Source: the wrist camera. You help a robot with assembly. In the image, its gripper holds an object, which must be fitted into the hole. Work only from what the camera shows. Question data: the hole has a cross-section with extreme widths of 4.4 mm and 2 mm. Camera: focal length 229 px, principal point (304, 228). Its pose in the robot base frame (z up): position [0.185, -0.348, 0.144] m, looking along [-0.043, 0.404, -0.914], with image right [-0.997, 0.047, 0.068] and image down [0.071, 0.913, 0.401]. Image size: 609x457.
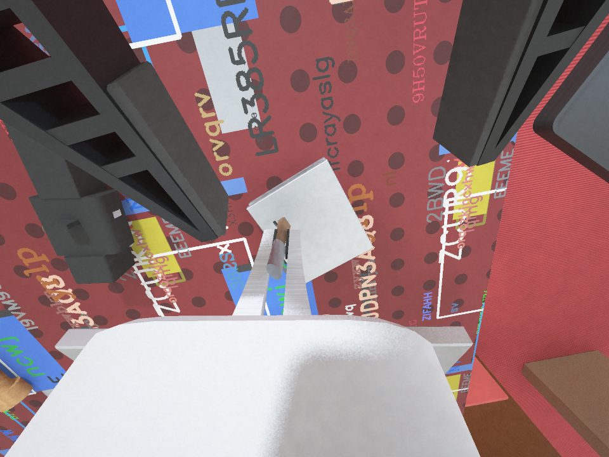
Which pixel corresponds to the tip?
(285, 217)
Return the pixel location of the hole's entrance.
(275, 223)
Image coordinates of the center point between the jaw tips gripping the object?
(282, 231)
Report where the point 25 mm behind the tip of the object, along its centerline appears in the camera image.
(282, 233)
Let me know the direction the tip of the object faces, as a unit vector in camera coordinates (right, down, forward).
[0.00, -0.38, 0.92]
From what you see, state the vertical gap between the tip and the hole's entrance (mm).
0.3
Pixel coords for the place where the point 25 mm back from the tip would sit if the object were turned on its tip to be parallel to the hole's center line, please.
(285, 234)
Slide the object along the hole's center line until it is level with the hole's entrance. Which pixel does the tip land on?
(285, 217)
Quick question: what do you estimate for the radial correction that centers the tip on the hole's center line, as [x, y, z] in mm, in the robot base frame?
[6.6, 3.8, 0.0]
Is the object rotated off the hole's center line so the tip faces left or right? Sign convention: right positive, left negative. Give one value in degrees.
4
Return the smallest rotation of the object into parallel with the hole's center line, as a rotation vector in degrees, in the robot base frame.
[-1, -4, 0]
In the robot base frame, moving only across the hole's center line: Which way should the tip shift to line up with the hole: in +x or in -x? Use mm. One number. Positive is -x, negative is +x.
-6.6
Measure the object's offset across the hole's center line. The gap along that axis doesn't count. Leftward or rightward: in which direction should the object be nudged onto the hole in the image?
Leftward
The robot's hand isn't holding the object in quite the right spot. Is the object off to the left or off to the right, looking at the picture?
It's off to the right.
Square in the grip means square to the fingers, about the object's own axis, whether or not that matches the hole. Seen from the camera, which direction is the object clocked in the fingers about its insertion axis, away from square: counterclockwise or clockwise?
counterclockwise
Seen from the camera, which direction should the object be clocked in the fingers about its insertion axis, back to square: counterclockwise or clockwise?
clockwise
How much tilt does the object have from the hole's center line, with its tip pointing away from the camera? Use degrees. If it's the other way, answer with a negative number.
1
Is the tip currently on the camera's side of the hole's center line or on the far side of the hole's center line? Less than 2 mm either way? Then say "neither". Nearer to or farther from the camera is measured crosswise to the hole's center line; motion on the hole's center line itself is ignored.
Camera's side
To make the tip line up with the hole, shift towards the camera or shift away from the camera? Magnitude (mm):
4.8 mm away
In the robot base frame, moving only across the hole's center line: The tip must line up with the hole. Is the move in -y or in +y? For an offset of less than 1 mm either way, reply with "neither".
+y
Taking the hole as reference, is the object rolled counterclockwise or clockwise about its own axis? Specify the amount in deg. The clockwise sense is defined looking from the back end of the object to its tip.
Can't tell exactly from this view: somewhere between 33° clockwise and 9° counterclockwise. I'd look again from closer, or from another side.
